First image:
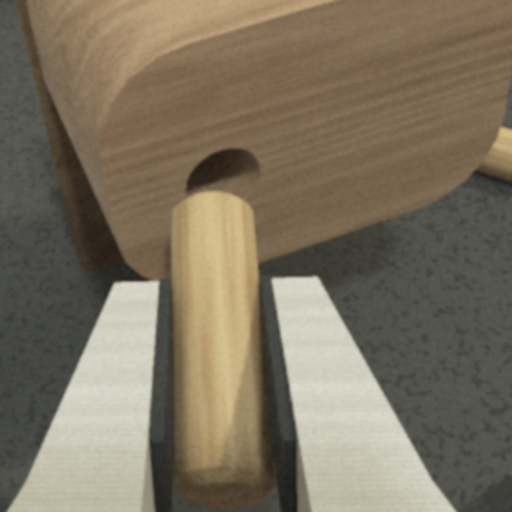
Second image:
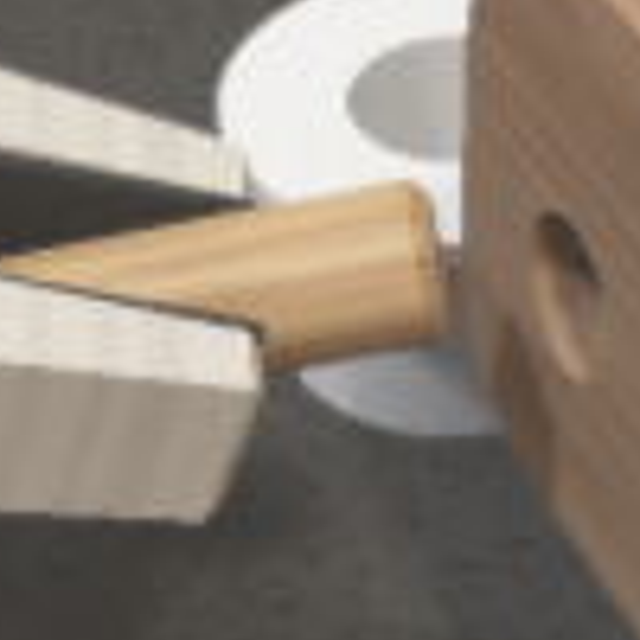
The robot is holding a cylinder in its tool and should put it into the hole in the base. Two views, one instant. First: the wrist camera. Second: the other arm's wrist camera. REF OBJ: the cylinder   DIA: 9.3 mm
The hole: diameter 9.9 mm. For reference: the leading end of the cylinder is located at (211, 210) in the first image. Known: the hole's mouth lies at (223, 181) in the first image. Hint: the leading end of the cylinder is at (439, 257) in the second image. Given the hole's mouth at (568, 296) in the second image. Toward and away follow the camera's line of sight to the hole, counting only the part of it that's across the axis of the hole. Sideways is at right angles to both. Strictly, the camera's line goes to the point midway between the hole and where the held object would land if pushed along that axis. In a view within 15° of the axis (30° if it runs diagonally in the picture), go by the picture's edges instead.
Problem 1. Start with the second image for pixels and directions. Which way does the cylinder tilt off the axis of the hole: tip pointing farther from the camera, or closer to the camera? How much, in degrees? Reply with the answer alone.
closer, 23 deg

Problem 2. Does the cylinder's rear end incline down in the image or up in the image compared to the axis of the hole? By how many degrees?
up, 4 deg

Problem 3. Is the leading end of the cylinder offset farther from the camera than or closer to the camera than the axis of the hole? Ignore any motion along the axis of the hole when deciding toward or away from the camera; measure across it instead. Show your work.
The second image: tip at (439, 257), hole at (568, 296)
The first image: tip at (211, 210), hole at (223, 181)
Let g be the gap along the axis, d the offset away from the second image's camera, and s the offset downward in the second image
s ≈ -4.0 mm
In the second image it looks 6.3 mm out along the axis: 0.93 g + 0.37 d = 6.3
In the first image it looks -2.9 mm across the axis (right is positive): -0.94 d + 0.34 s = -2.9
Solving: g = 6.1 mm, d = 1.6 mm
Answer: farther

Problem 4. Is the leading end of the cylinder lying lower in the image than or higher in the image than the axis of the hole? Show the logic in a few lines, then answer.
Tip at (439, 257), hole at (568, 296)
Gap along the axis ≈ 6.2 mm
Pushed straight in, it lands at (540, 229)
Its miss has a component of 72.1 px up in the image
Scale that way ≈ 17.99 px/mm
Offset = 72.1 / 17.99 = 4.0 mm
Answer: higher

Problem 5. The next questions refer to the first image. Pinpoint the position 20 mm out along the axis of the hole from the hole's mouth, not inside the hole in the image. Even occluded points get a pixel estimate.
(297, 295)

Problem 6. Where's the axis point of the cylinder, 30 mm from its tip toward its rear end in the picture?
(224, 476)

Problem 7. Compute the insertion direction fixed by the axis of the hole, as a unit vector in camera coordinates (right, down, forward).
[-0.30, -0.55, 0.78]

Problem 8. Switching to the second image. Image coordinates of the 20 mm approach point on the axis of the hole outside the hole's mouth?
(235, 389)

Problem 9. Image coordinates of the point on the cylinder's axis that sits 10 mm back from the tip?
(264, 292)

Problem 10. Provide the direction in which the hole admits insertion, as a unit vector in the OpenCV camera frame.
[0.94, -0.28, 0.18]

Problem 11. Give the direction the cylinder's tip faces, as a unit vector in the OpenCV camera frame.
[0.96, -0.16, -0.21]

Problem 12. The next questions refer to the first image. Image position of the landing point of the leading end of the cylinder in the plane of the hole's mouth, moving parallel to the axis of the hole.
(192, 178)

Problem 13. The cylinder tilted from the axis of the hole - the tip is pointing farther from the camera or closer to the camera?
closer

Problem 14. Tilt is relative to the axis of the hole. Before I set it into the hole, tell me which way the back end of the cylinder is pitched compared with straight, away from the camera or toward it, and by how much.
Away from the camera by 4°

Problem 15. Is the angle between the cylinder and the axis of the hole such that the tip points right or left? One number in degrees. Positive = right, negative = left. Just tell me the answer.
+23

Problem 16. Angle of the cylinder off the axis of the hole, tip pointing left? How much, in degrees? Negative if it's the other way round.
-23
